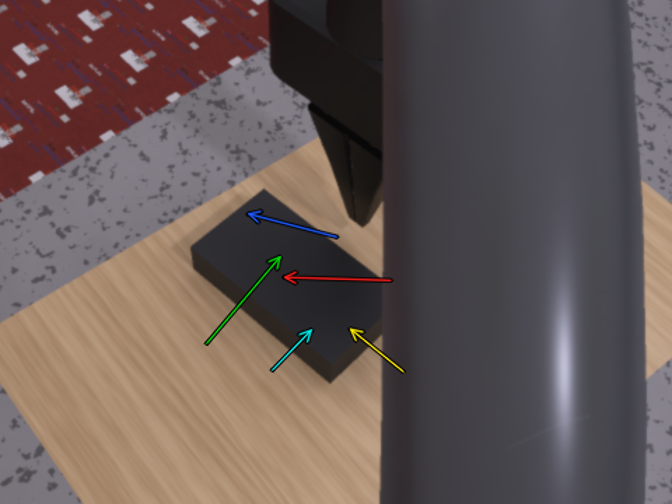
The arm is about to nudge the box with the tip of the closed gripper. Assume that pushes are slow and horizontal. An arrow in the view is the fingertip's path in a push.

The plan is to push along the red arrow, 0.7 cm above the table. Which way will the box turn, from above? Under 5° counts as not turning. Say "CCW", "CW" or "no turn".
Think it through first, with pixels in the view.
The push goes from (391, 280) to (284, 277).
In the view, it goes mostly left.
The center of mass is at (295, 282).
The push's line passes through the center of mass.
Pushing left, through the center of mass, slides it with almost no turn.
Answer: no turn
